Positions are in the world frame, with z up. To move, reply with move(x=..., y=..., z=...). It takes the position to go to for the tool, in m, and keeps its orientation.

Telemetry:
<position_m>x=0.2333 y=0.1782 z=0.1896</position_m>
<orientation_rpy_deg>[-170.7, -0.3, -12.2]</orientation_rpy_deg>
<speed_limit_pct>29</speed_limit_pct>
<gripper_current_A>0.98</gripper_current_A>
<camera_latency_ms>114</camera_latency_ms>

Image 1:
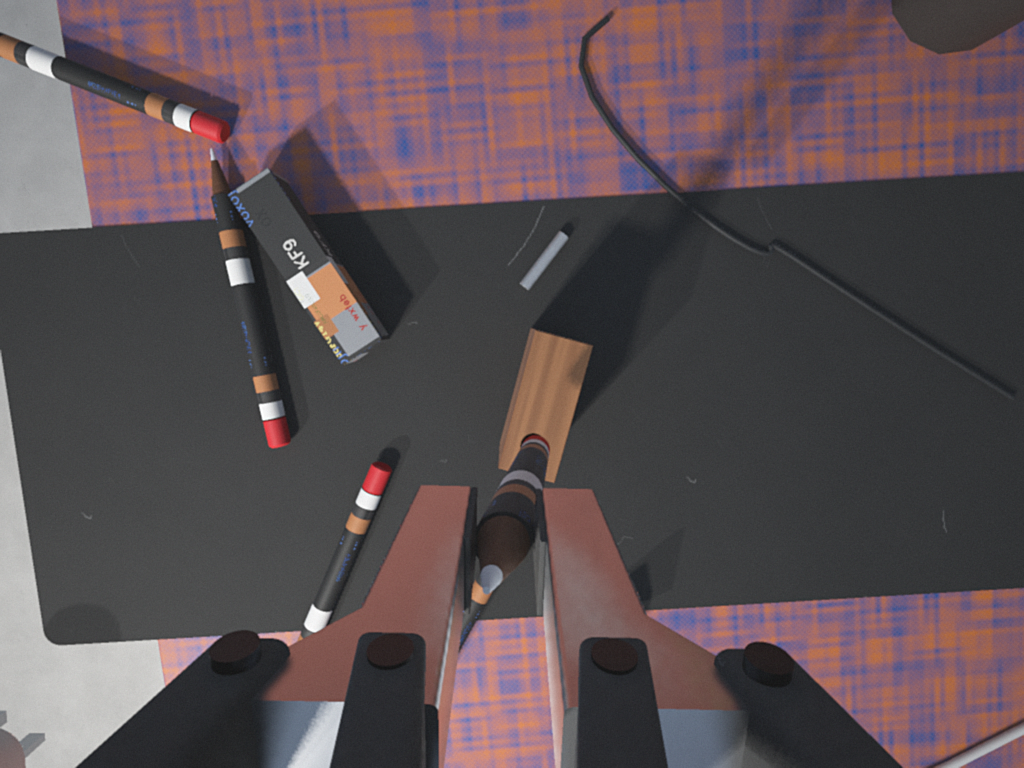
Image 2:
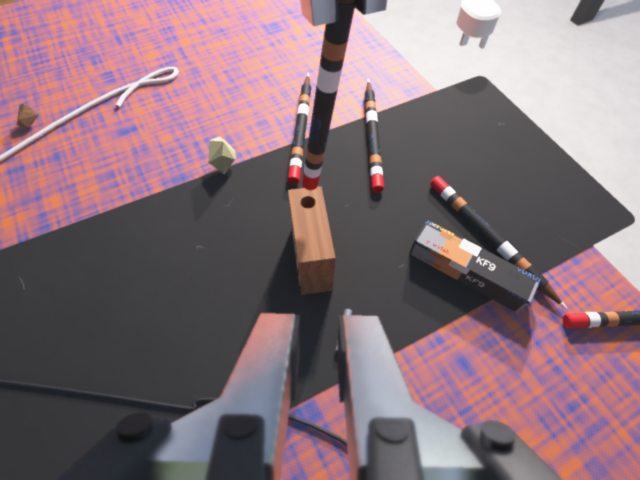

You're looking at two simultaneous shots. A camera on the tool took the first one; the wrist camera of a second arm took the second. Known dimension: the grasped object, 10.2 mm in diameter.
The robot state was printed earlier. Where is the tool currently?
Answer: x=0.2333 y=0.1782 z=0.1896
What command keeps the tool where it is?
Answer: move(x=0.2333, y=0.1782, z=0.1896)
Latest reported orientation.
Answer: [-170.7, -0.3, -12.2]
